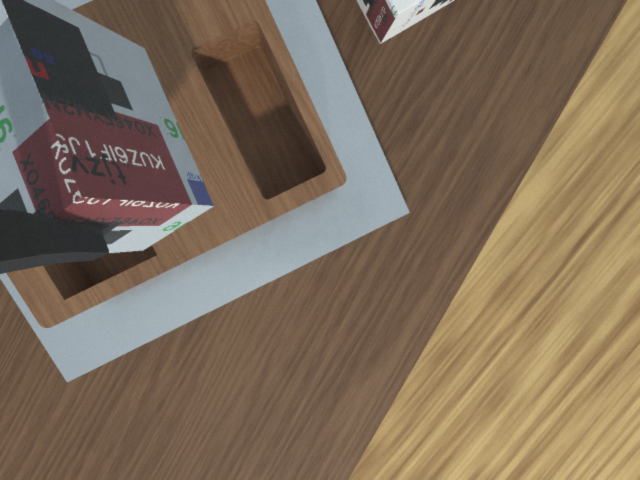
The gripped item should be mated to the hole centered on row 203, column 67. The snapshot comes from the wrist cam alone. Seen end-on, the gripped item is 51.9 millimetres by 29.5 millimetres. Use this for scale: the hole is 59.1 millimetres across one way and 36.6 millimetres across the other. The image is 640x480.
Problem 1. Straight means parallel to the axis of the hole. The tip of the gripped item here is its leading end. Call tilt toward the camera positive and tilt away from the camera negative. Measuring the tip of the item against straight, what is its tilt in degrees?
+27°

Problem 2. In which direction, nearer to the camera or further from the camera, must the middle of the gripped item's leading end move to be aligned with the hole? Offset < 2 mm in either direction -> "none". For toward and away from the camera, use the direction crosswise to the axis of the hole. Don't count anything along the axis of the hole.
further

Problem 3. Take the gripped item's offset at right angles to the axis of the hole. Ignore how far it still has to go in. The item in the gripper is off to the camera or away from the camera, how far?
To the camera, 32 mm.

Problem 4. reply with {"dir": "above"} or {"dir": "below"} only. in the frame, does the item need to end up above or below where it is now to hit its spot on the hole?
{"dir": "below"}

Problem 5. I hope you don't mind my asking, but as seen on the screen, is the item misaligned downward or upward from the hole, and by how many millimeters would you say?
Upward, 20 mm

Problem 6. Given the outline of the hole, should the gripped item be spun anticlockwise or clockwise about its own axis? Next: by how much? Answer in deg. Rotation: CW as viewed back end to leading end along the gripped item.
clockwise, 1°

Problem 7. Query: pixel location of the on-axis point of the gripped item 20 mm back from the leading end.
[81, 138]

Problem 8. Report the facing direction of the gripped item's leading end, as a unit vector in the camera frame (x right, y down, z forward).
[0.34, -0.07, 0.94]

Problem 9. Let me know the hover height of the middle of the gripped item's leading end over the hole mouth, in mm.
22 mm

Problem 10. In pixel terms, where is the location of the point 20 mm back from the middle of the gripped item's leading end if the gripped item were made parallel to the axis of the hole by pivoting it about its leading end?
[115, 141]

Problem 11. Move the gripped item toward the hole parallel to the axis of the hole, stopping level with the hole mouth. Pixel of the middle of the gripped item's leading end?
[165, 159]

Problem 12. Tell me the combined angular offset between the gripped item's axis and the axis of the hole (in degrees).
27°

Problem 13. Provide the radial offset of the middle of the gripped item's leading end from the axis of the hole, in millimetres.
37 mm
